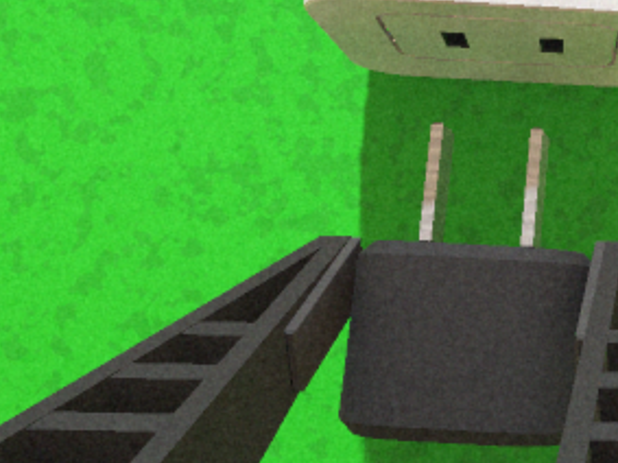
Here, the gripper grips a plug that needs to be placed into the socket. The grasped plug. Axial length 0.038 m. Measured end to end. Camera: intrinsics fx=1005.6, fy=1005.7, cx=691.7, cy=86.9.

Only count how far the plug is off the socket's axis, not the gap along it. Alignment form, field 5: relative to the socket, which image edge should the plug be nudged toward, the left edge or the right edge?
Right edge
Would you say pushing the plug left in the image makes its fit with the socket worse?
Yes
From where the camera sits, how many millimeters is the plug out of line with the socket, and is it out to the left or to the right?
0.7 mm, to the left
